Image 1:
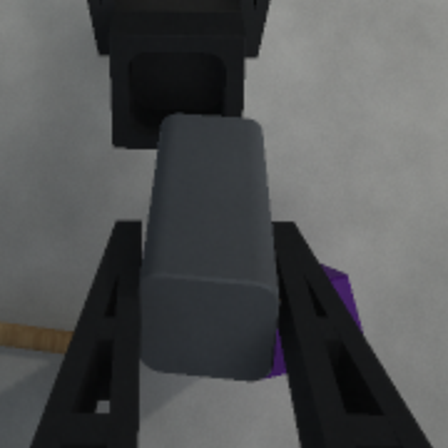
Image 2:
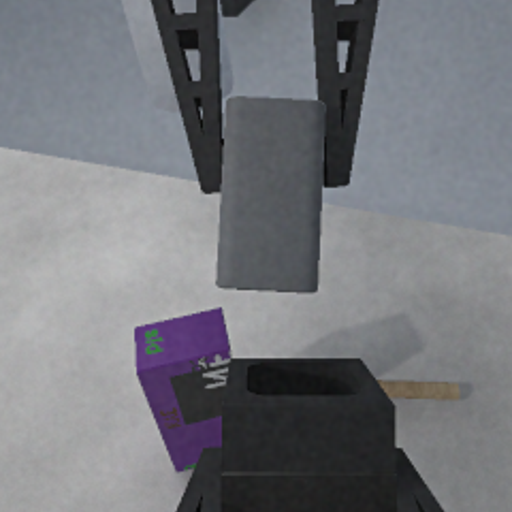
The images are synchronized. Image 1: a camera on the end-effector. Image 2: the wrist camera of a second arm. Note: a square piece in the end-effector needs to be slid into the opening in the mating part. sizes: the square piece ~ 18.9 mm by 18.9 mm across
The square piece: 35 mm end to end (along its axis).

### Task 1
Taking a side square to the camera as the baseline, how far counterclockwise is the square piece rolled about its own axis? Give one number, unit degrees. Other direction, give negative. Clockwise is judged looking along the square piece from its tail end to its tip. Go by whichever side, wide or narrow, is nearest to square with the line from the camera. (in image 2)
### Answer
1

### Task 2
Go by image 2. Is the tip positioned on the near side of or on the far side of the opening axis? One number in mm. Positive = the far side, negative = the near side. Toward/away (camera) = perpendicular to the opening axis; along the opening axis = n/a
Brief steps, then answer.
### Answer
Image 2: tip at (266,285), opening at (301,377)
Image 1: tip at (210,156), opening at (176,95)
Let g be the gap along the axis, d the offset away from image 2's camera, and s the offset to the right in image 2
s ≈ -6.6 mm
In image 2 it looks 16.9 mm out along the axis: 0.96 g + 0.28 d + 0.01 s = 16.9
In image 1 it looks 10.9 mm out along the axis: 0.55 g + 0.83 d - 0.03 s = 10.9
Solving: g = 17.2 mm, d = 1.5 mm
Answer: 1.5

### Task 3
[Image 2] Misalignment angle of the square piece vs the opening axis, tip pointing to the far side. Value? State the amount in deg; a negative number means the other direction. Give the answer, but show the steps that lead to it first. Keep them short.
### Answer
If it were straight, the square piece would be seen about 83° from end-on
It's seen about 84° from end-on
Its tail end leans 84 - 83 = 1° to the far side, so its tip points to the near side
Answer: -1
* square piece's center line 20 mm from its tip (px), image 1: (208,241)
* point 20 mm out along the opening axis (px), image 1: (175,157)
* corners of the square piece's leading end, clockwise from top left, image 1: (160,111), (264,117), (258,199), (160,192)
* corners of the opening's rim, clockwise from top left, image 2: (247,362), (346,362), (366,395), (245,395)
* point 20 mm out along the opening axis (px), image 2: (300,272)
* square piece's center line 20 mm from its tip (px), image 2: (271,184)
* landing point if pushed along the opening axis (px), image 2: (266,374)
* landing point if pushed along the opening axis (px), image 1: (207,103)

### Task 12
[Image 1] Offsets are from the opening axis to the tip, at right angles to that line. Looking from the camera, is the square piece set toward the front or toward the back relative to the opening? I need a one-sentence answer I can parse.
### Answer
It is set toward the back.

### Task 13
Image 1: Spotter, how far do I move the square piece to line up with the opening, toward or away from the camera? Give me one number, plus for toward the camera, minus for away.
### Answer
+2.0 mm

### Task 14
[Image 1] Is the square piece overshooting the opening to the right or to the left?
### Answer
right

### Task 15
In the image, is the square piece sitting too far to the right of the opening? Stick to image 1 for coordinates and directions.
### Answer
Yes
